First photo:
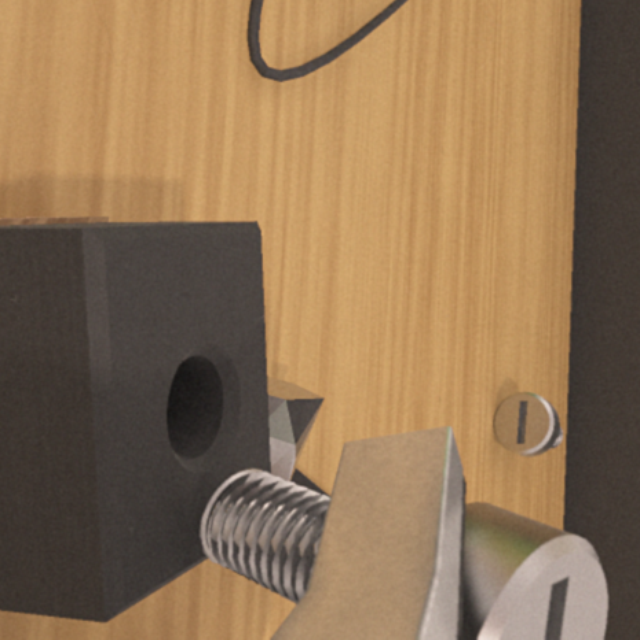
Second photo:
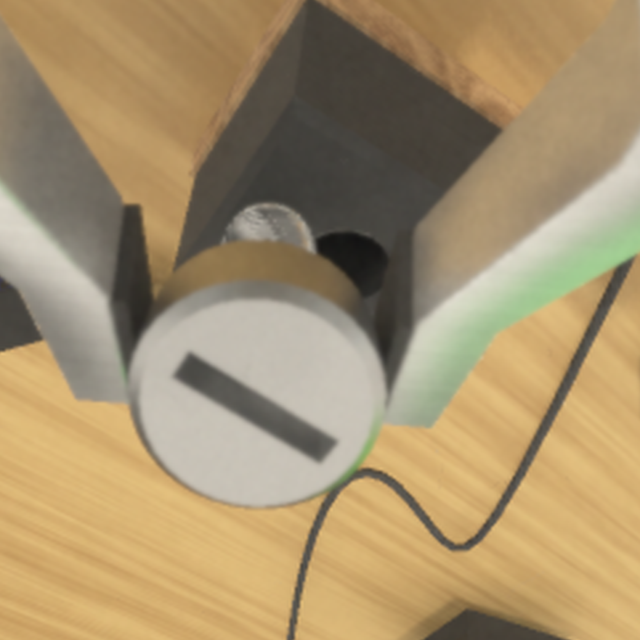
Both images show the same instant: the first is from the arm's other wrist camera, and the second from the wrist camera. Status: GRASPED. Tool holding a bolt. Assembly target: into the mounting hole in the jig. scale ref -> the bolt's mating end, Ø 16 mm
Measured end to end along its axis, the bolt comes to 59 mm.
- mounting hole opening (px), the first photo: (206, 407)
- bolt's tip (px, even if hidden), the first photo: (239, 515)
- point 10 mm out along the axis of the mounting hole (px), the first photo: (262, 410)
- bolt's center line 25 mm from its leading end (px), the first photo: (351, 567)
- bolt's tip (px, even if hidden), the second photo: (269, 247)
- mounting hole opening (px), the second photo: (345, 274)
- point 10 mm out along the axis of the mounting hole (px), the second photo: (342, 312)
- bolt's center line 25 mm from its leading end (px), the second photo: (265, 301)
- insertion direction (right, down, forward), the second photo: [0.06, -0.82, 0.57]
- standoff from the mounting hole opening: 6 mm
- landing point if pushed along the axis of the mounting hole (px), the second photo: (272, 224)
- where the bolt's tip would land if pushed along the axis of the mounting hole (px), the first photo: (203, 512)
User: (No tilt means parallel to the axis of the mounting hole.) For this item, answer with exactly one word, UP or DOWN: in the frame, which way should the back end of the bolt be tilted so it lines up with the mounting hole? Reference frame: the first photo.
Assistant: UP
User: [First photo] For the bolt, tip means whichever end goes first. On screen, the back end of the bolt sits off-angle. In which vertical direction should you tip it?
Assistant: Up
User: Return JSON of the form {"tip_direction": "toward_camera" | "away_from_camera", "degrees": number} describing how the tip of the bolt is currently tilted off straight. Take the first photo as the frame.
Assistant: {"tip_direction": "away_from_camera", "degrees": 18}
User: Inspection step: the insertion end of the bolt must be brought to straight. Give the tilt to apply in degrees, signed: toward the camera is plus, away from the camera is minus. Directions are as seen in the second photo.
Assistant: 22°
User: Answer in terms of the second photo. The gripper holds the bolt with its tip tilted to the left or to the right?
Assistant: The tip is tilted to the left.
